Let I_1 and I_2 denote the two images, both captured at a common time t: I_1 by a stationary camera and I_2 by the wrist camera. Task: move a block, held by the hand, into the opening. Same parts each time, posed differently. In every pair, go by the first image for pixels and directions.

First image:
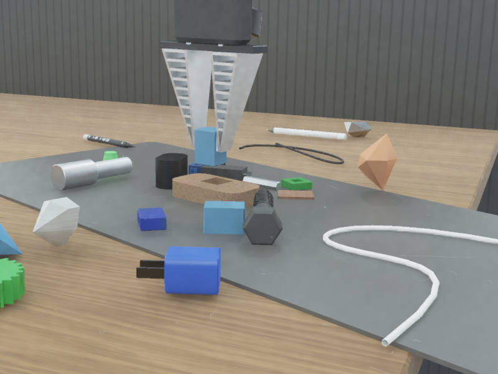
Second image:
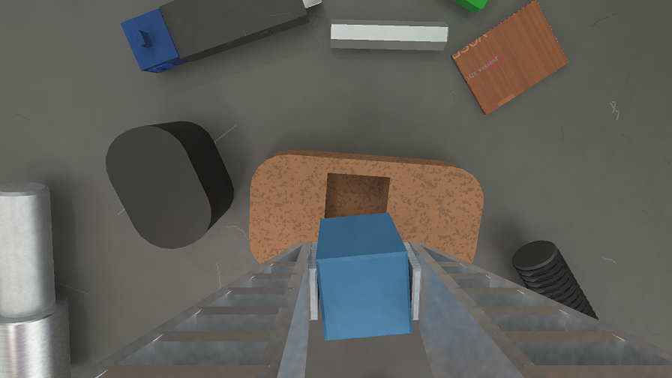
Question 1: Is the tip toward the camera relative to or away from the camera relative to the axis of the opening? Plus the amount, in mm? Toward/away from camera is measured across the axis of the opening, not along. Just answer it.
Toward, 6.0 mm

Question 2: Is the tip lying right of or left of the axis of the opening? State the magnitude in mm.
Left, 5.4 mm

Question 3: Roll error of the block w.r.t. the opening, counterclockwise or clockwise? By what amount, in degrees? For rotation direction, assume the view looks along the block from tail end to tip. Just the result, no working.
Counterclockwise, 10 degrees

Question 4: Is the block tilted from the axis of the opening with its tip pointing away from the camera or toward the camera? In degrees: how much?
0 degrees

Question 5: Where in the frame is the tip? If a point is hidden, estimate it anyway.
x=210, y=163

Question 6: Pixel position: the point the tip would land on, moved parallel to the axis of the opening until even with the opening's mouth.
x=210, y=182

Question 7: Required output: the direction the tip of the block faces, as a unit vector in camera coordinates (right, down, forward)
[-0.02, 0.97, 0.24]

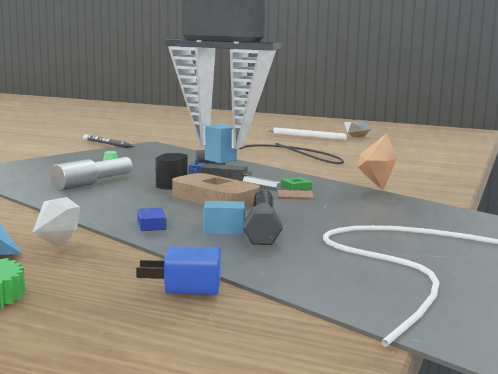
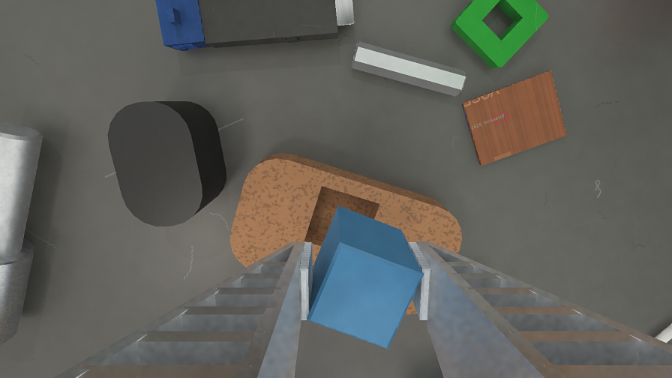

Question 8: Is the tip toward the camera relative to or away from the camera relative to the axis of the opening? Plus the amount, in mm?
Toward, 2.8 mm

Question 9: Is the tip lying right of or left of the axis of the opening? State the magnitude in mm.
Right, 3.4 mm

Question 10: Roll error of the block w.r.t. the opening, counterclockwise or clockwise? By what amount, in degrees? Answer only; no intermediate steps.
Clockwise, 4 degrees

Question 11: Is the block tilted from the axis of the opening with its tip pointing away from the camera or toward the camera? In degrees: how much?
0 degrees

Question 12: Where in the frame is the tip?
x=220, y=160

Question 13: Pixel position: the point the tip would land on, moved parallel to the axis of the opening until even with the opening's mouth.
x=220, y=181

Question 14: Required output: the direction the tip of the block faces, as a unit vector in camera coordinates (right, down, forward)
[-0.02, 0.97, 0.24]

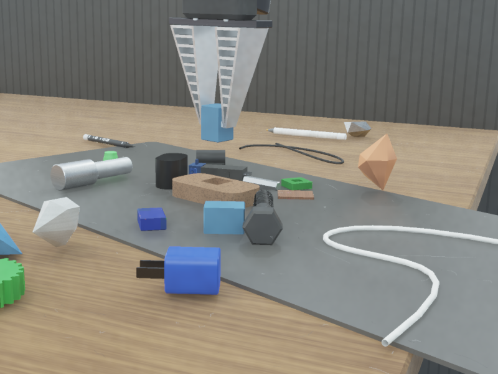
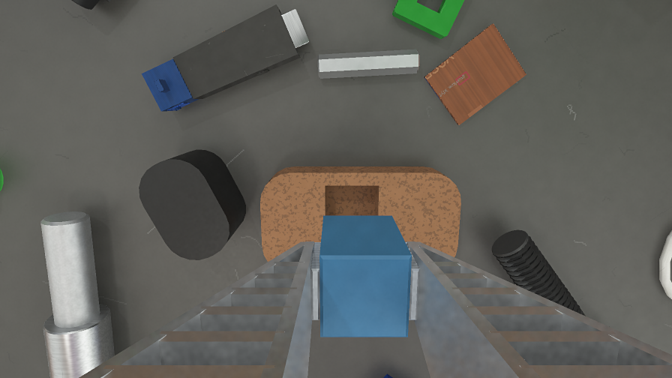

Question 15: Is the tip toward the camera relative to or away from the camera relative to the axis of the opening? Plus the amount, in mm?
0.0 mm

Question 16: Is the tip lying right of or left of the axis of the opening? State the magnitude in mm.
0.0 mm

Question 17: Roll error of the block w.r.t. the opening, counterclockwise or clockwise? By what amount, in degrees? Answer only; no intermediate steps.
0 degrees

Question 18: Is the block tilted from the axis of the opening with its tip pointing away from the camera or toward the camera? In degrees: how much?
0 degrees

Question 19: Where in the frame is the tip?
x=217, y=140

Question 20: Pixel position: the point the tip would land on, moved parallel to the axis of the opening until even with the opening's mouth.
x=216, y=181

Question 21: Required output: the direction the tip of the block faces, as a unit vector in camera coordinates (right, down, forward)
[-0.02, 0.97, 0.24]

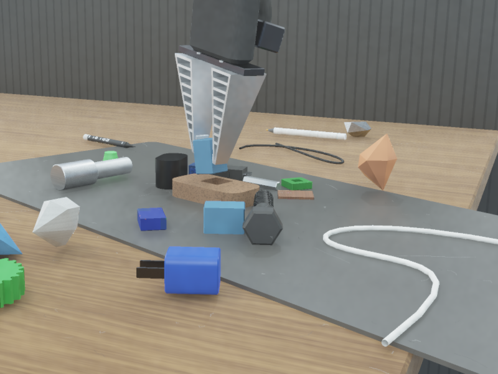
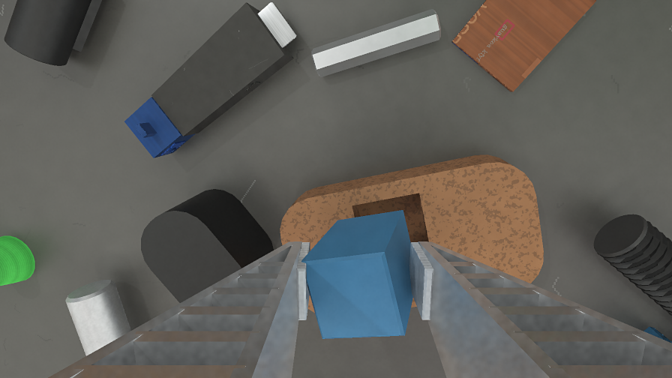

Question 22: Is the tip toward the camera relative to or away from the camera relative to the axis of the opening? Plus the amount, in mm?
Away, 2.1 mm

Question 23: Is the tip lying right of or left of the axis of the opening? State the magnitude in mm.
Left, 4.2 mm

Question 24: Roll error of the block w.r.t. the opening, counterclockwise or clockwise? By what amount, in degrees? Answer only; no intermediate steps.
Counterclockwise, 1 degree

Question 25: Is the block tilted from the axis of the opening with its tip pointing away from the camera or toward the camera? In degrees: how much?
Toward, 7 degrees

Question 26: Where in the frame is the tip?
x=211, y=172

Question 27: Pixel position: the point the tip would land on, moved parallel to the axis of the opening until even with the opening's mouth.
x=211, y=180

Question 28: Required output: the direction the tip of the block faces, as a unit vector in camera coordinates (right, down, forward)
[0.10, 0.99, 0.12]
